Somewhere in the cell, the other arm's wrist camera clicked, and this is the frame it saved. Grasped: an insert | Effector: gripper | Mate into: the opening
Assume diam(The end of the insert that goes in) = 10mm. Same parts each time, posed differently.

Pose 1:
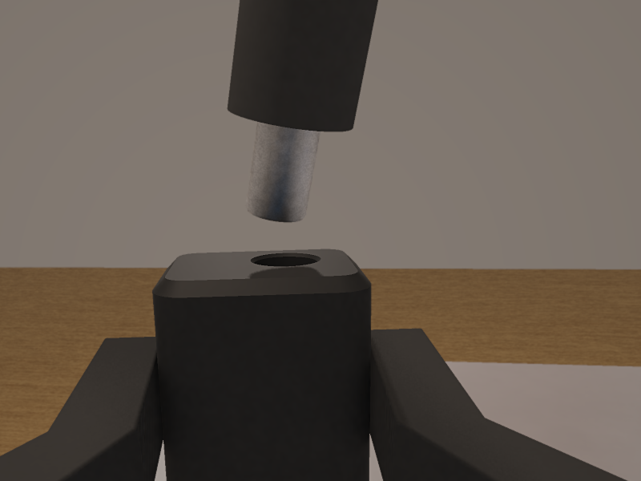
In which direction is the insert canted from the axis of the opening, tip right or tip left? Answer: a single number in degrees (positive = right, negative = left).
-10
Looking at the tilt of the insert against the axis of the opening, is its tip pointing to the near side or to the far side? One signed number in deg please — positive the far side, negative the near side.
10
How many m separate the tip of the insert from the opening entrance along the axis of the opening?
0.0072 m

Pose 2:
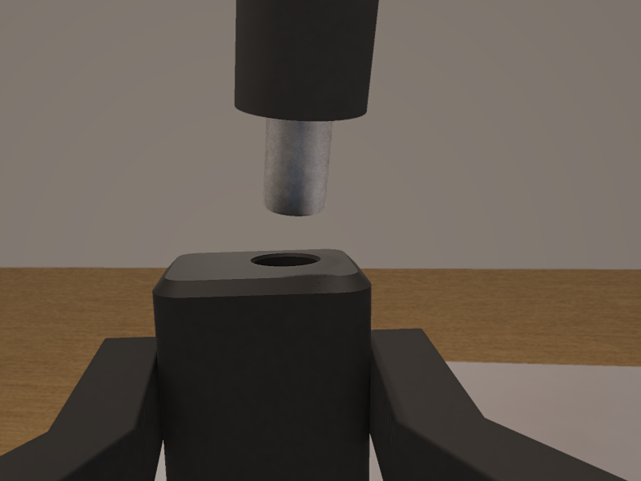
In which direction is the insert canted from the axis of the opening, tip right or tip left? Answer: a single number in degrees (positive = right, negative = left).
-4
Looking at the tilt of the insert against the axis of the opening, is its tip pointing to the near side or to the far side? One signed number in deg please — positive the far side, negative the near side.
13
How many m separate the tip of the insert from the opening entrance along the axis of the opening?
0.0085 m

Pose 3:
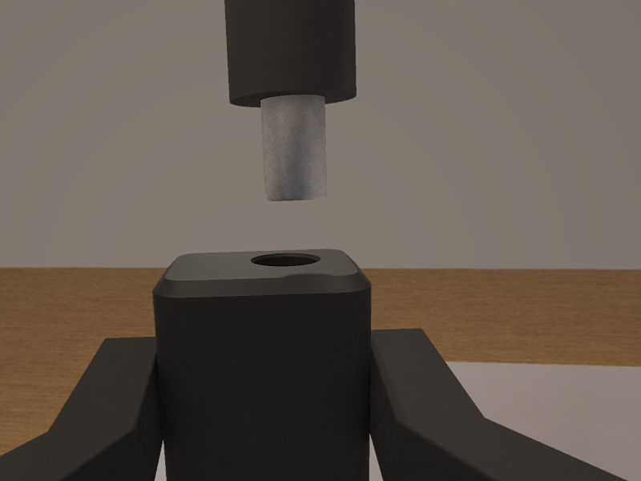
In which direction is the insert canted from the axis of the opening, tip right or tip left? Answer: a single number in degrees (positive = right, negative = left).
1
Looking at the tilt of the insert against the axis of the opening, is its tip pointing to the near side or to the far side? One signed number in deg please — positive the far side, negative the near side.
-4
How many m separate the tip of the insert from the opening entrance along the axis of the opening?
0.0095 m

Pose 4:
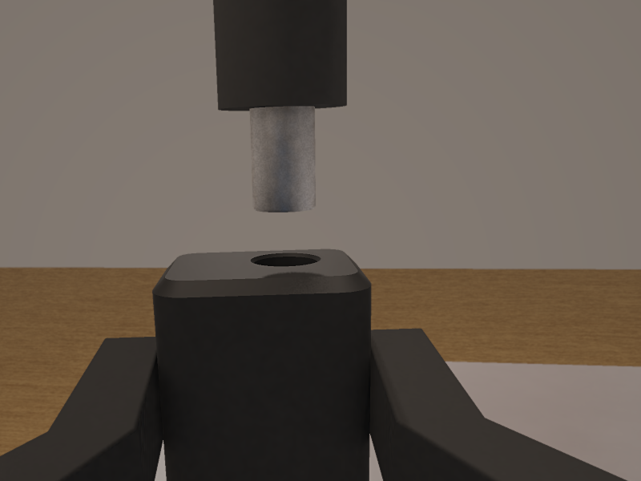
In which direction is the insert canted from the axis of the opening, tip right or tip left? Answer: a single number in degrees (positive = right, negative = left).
0
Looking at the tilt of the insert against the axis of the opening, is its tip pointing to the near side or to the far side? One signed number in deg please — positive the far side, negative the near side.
0
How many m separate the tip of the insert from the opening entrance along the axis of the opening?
0.0082 m

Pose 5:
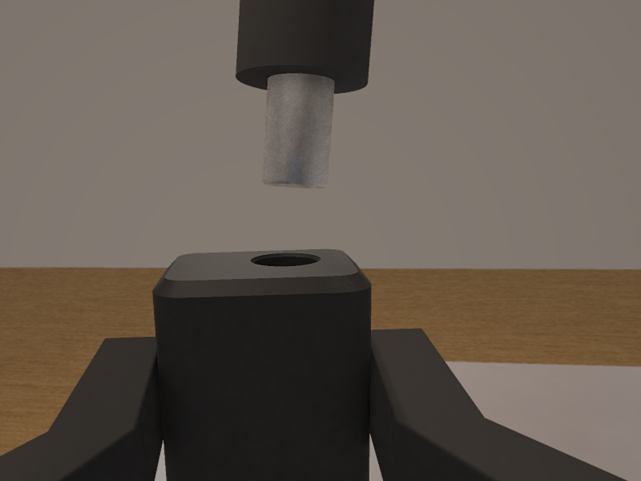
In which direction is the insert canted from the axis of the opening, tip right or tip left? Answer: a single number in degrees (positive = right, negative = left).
-5
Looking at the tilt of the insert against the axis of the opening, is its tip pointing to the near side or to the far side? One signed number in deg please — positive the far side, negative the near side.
-7
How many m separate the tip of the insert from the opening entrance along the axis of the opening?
0.0121 m

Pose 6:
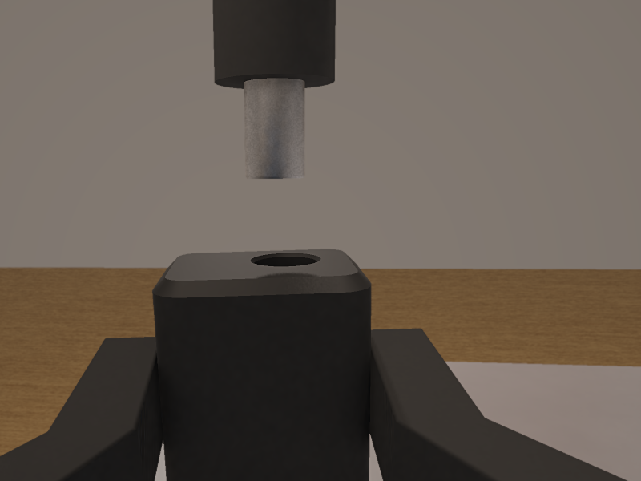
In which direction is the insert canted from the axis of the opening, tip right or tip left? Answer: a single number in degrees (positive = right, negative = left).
-1
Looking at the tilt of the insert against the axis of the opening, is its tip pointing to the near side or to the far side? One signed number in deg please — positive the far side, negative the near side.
-3
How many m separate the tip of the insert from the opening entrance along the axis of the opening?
0.0126 m

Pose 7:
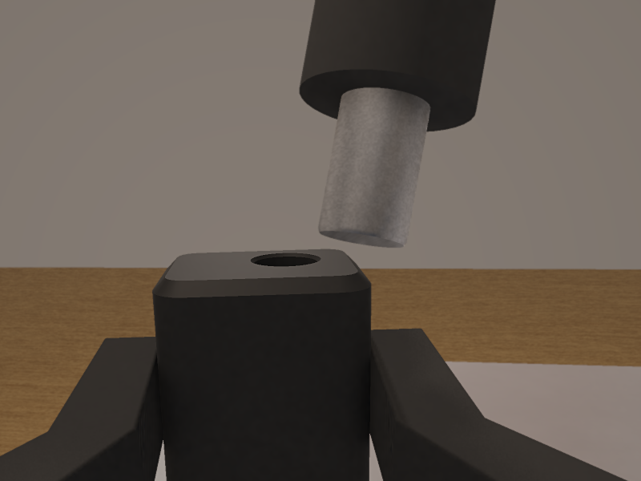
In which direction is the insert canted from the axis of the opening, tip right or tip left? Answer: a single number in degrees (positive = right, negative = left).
-11
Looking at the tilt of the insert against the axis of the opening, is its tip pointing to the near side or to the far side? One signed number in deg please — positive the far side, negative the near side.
-16
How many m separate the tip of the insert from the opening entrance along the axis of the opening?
0.0080 m
